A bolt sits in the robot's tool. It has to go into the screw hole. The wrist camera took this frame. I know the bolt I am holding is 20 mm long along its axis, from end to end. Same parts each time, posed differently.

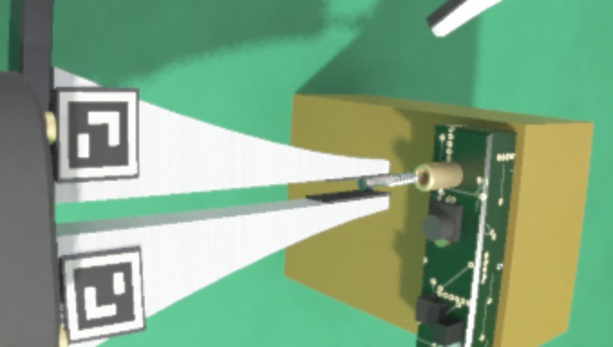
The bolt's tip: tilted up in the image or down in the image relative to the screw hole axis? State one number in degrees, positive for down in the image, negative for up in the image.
0
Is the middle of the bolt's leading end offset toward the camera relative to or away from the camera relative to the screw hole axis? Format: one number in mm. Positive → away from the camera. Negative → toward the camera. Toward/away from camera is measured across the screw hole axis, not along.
1.7
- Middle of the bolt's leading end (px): [414, 177]
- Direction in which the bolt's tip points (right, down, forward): [0.72, -0.01, 0.70]

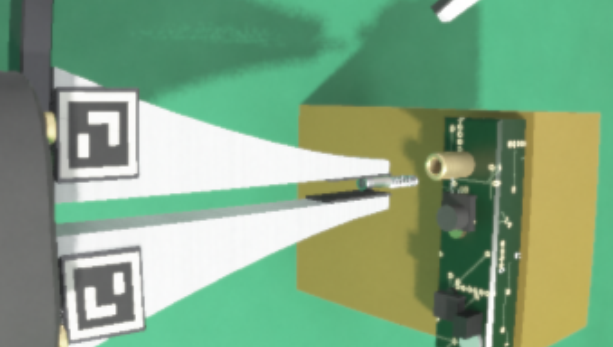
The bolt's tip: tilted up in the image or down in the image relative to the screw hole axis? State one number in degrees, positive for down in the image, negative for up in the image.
2
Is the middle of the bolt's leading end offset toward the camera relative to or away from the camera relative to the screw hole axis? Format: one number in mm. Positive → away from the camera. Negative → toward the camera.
4.9
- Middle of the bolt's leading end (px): [414, 180]
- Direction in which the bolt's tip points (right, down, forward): [0.72, 0.04, 0.70]

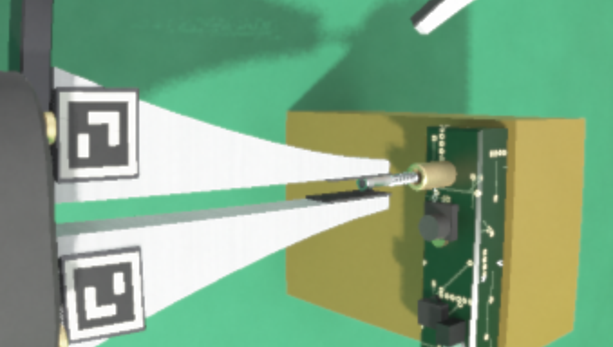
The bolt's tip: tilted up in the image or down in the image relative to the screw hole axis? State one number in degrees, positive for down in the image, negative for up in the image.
0
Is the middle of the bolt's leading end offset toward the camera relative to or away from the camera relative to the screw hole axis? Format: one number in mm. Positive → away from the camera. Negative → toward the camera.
0.0
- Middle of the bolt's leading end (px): [414, 177]
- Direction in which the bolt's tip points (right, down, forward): [0.72, -0.01, 0.70]

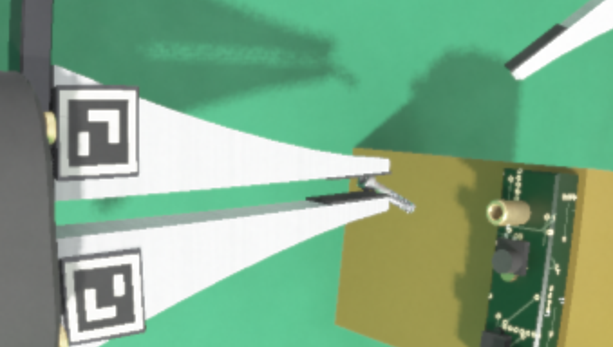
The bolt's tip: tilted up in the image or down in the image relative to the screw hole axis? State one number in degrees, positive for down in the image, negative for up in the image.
20
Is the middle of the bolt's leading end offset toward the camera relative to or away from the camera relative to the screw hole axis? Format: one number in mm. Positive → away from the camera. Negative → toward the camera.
9.9
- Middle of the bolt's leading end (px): [410, 208]
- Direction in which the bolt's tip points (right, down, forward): [0.66, 0.45, 0.61]

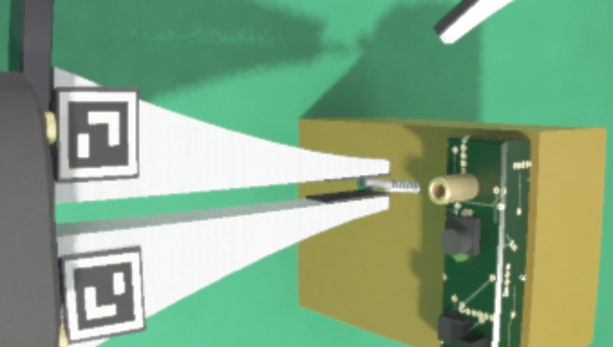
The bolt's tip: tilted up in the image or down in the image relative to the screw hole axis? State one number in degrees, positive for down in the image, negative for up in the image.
9
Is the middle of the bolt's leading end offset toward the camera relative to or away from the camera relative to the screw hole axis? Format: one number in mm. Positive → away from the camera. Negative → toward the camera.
7.3
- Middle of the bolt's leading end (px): [416, 187]
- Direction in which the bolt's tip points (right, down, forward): [0.75, 0.14, 0.65]

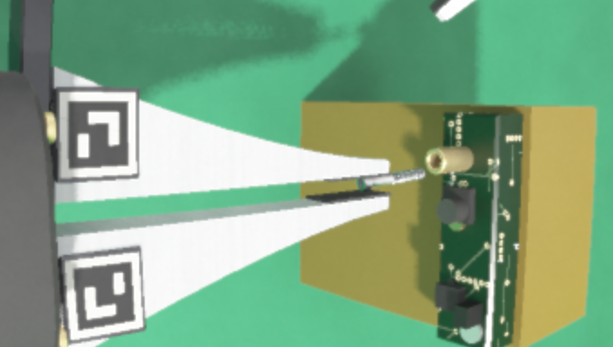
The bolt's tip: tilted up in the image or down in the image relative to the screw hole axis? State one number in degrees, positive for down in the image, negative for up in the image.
-2
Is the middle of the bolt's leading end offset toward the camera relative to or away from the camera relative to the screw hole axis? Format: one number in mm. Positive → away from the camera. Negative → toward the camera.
-1.4
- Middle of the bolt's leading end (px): [421, 173]
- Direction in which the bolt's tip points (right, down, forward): [0.82, -0.08, 0.56]

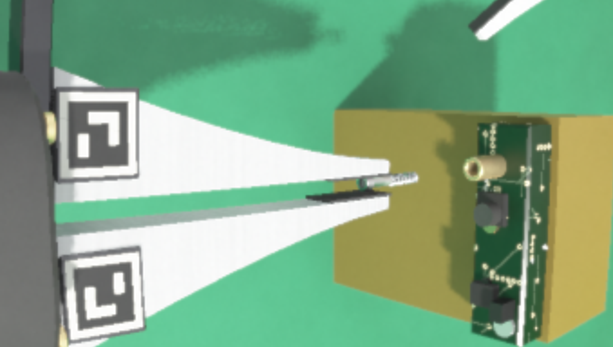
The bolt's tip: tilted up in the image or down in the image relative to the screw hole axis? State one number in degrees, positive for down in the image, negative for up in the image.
0
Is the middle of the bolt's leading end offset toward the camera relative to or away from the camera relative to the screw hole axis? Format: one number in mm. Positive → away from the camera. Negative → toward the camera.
0.2
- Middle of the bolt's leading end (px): [414, 177]
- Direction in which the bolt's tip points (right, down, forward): [0.72, -0.01, 0.70]

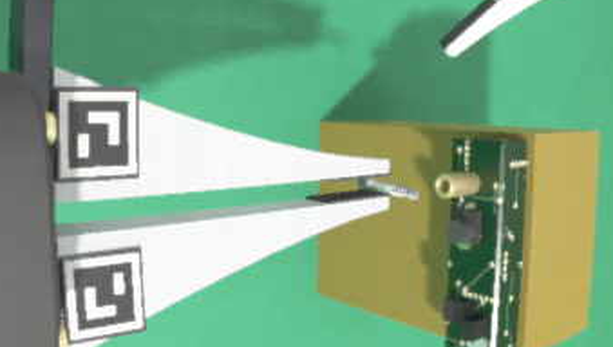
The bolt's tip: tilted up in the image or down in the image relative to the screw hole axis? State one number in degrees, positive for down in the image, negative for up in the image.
15
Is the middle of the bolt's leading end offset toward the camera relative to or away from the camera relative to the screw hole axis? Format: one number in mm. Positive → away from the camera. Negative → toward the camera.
-5.9
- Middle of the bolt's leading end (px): [413, 194]
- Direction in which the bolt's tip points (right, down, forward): [0.71, 0.25, 0.66]
